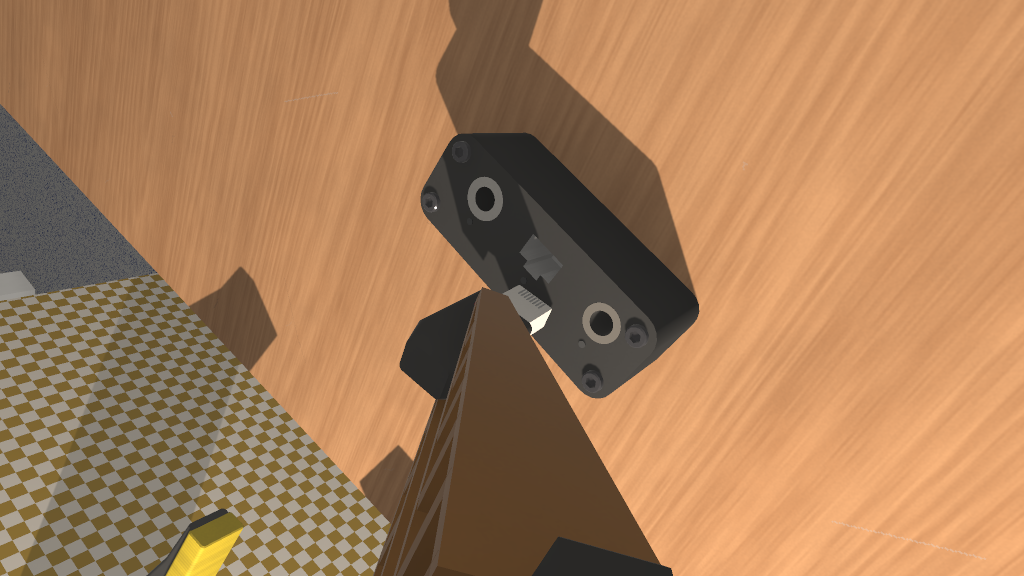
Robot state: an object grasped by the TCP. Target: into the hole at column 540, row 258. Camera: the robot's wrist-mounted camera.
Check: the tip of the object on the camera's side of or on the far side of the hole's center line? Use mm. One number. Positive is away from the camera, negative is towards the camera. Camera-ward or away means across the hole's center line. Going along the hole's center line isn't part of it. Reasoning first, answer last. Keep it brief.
Leading end at (531, 305), hole at (540, 258)
Gap along the axis ≈ 0.7 mm
Pushed straight in, it lands at (533, 304)
Its miss has a component of 22.6 px away from the camera
Scale that way ≈ 3.01 px/mm
Offset = 22.6 / 3.01 = 7.5 mm
=> 7.5
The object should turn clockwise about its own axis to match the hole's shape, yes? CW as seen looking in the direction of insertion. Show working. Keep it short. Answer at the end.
Across its leading end, its midline runs from (515, 293) to (548, 317)
Matched to the hole, that would run from (517, 290) to (546, 320)
So it's rolled about 11° counterclockwise
=> yes
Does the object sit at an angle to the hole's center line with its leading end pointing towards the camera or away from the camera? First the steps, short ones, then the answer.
Leading end at (531, 305)
30 mm back along its center line: (464, 345)
If it were straight, that would be at (463, 333)
The difference has a component of 3.6 px away from the camera
At about 3.1 px/mm, that's 3.6 / 3.1 = 1.2 mm
Its tail end leans asin(1.2 / 30) = 2° that way, so its leading end points towards the camera
=> towards
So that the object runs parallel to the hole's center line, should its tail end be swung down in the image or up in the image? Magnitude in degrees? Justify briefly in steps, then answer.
Leading end at (531, 305)
30 mm back along its center line: (464, 345)
If it were straight, that would be at (463, 333)
The difference has a component of 11.9 px down in the image
At about 4.19 px/mm, that's 11.9 / 4.19 = 2.8 mm
Its tail end leans asin(2.8 / 30) = 5° that way, so its leading end points up in the image
=> 5° up
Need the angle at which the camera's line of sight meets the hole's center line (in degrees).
34
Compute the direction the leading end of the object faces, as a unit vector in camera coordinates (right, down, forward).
[0.56, -0.30, 0.77]
